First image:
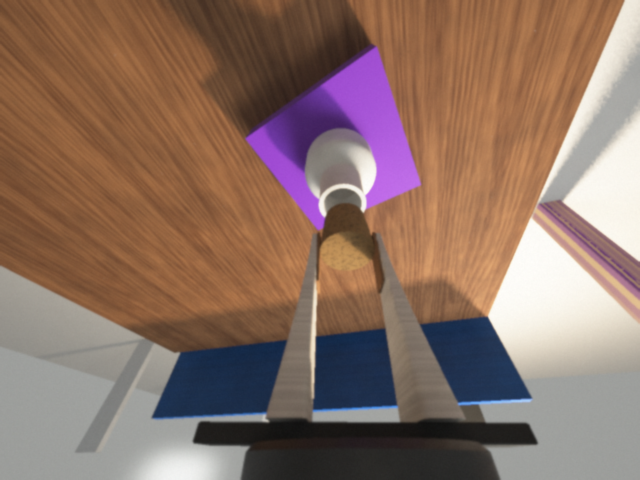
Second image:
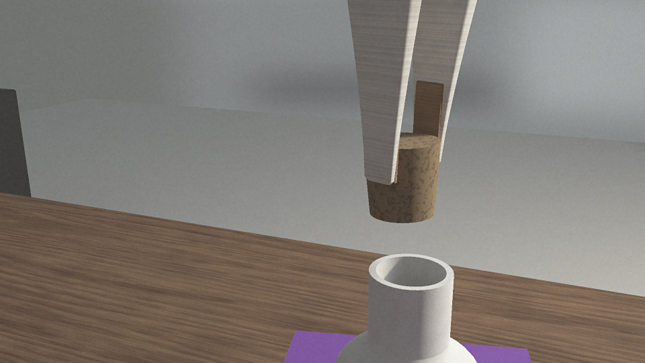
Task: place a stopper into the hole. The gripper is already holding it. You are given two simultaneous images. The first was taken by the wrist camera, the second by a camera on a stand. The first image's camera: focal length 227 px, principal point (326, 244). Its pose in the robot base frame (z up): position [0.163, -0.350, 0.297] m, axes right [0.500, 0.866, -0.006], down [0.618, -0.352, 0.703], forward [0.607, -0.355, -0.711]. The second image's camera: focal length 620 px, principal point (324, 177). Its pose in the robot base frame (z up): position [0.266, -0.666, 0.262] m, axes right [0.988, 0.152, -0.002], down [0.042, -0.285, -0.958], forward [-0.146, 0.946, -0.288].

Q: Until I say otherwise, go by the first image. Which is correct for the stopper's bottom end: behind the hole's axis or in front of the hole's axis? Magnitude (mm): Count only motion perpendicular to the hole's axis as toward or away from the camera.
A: 6 mm in front
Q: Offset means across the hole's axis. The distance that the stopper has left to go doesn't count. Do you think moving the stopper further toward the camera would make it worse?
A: Yes
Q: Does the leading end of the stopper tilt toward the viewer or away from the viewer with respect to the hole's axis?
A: Away
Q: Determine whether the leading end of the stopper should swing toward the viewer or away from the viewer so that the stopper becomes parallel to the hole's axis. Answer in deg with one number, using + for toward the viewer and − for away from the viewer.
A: 2
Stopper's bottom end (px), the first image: (344, 220)
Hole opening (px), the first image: (342, 205)
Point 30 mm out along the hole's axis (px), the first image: (344, 228)
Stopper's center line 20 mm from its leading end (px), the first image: (346, 237)
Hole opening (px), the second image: (411, 270)
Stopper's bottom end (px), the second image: (401, 212)
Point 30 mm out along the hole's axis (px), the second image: (413, 210)
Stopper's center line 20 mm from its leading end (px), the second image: (401, 170)
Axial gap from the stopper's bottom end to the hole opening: 28 mm
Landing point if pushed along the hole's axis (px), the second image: (399, 267)
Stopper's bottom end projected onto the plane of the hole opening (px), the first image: (342, 198)
